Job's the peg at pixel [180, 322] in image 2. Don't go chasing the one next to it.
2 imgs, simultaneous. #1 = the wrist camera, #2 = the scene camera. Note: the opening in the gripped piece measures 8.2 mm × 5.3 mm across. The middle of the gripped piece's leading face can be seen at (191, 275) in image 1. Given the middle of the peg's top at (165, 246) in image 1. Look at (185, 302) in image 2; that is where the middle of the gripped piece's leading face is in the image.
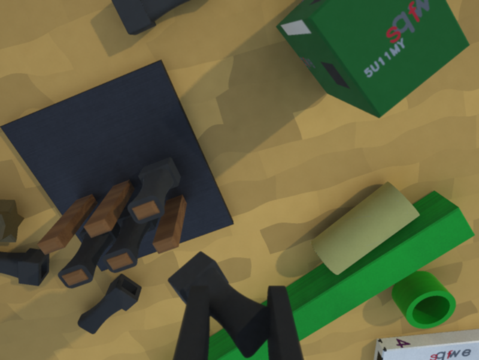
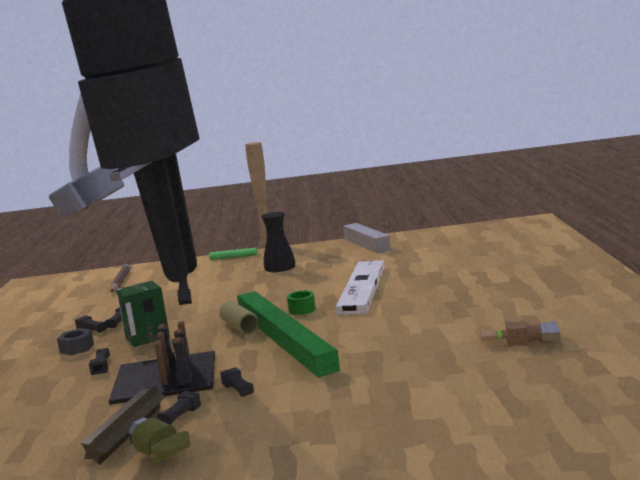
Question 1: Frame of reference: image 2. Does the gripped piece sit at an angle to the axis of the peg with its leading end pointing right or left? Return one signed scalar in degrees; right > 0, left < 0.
-3.7
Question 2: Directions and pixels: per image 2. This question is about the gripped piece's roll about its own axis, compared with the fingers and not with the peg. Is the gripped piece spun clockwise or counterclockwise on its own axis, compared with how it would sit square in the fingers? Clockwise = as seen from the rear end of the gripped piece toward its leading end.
Counterclockwise
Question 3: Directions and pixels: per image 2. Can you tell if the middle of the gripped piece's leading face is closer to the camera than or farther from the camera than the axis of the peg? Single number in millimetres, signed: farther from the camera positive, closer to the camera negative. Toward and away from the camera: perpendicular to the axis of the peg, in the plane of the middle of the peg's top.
8
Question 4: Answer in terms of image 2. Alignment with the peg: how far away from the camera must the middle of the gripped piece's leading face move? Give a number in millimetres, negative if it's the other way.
-8
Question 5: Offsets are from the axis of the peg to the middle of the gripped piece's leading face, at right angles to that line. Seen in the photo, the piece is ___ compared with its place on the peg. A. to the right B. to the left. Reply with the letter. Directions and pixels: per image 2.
A
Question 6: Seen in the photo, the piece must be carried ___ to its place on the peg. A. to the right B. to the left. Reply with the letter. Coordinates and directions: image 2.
B
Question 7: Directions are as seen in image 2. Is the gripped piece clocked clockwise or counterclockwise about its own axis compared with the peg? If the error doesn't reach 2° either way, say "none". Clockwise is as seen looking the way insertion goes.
Counterclockwise
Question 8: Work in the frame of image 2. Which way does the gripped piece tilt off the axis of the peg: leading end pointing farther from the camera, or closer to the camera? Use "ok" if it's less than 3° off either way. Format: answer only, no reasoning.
Closer
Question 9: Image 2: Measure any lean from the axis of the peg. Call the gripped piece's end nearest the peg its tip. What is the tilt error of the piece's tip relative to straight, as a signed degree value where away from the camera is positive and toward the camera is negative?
-33.3°
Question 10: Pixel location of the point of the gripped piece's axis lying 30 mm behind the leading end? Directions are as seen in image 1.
(250, 326)
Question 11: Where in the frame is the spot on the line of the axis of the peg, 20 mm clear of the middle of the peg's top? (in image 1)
(154, 289)
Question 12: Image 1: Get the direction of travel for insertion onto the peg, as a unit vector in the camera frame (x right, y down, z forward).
[-0.06, -0.40, 0.92]
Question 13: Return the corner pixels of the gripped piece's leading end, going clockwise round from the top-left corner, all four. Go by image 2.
(178, 300), (191, 299), (192, 303), (179, 305)
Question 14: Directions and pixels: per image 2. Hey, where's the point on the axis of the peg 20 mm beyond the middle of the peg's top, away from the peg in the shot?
(176, 298)
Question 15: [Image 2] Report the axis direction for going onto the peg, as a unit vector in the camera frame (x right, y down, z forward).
[0.12, 0.96, 0.25]
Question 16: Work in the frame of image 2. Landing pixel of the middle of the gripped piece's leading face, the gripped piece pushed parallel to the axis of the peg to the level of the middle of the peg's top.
(187, 317)
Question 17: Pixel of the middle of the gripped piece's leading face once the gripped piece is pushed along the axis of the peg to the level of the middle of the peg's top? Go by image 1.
(194, 250)
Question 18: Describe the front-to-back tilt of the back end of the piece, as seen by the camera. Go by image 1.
Leaning toward the camera
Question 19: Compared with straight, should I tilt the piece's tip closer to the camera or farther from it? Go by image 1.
Closer to the camera.
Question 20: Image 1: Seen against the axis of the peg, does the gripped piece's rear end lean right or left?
Right
